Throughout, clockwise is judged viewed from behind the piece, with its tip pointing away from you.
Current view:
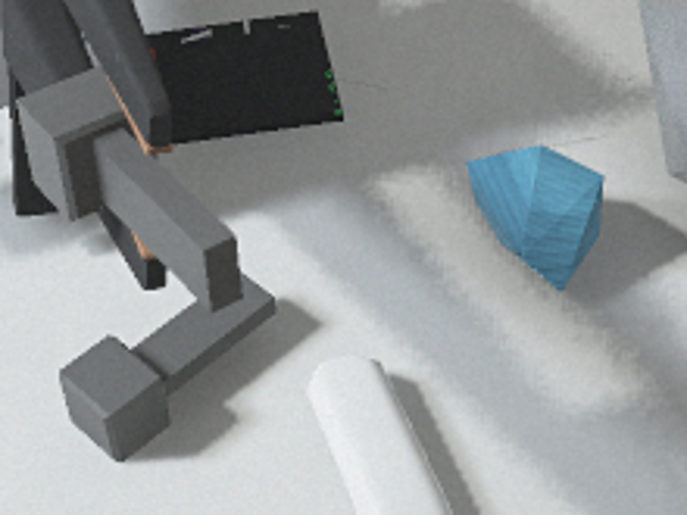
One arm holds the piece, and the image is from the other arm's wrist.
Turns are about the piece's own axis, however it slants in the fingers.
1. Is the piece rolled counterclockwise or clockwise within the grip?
clockwise
